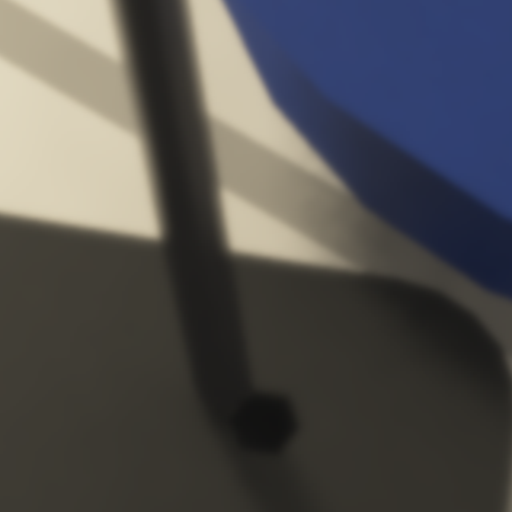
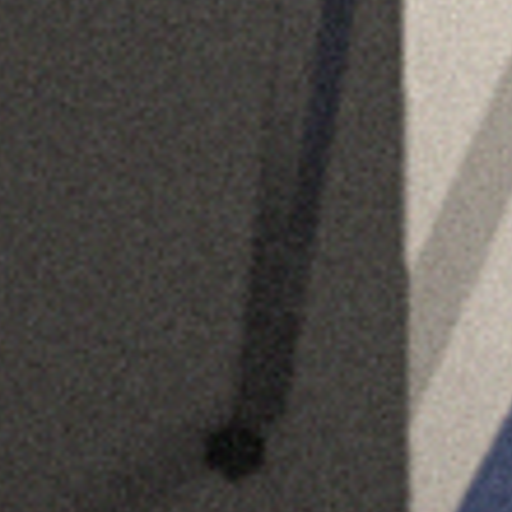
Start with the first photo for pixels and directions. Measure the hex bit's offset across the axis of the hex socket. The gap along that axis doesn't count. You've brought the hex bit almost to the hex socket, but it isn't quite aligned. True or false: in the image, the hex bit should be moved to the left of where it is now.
False
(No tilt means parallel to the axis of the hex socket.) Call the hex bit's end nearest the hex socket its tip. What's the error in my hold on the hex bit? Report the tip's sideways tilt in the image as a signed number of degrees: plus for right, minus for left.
11.0°
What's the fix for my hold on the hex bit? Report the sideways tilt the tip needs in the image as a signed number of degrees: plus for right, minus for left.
-11.0°
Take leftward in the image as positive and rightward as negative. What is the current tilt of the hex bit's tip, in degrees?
-11.0°
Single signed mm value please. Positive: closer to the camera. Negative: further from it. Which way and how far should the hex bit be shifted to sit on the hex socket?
1.4
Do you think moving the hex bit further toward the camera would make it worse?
No
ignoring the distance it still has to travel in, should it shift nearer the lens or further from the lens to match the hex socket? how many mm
nearer the lens, 1.4 mm
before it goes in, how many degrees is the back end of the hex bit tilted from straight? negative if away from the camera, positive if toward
-6.1°
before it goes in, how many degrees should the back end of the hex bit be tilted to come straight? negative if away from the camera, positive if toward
+6.1°
